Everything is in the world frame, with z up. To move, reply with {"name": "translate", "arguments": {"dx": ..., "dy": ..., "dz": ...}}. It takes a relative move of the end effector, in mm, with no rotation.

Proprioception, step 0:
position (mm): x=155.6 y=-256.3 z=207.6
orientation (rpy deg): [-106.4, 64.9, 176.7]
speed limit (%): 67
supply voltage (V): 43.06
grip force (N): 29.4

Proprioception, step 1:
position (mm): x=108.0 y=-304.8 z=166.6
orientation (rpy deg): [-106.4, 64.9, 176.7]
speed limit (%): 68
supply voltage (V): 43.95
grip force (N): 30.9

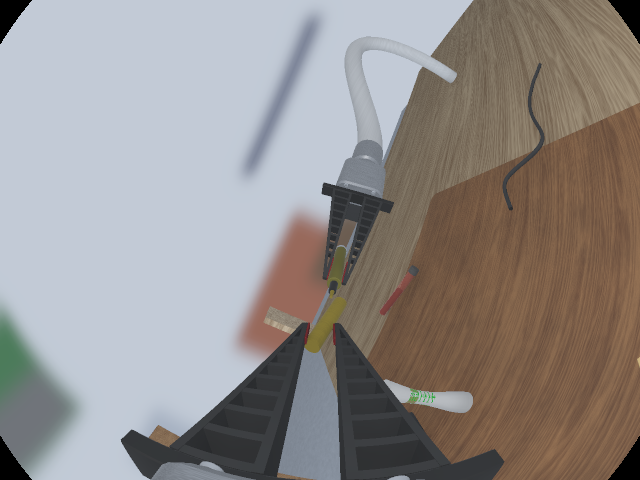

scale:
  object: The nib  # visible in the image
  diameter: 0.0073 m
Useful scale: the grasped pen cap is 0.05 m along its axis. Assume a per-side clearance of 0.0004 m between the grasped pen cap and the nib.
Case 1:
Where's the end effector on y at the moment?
-304.8 mm
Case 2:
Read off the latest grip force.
30.9 N
